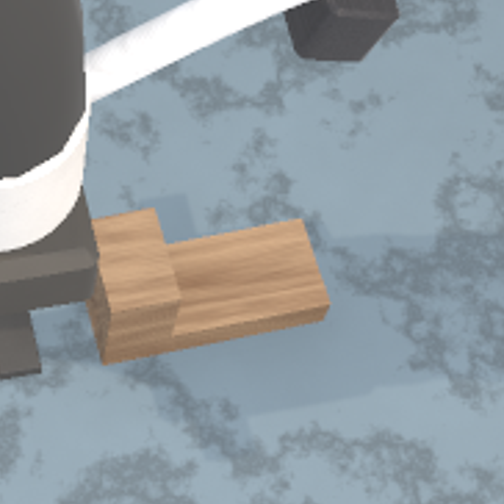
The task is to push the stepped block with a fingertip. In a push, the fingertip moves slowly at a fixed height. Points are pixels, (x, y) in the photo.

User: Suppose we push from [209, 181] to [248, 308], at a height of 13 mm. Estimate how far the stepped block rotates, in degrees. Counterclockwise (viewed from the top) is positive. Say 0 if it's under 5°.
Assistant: -45

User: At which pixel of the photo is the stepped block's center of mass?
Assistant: [175, 287]
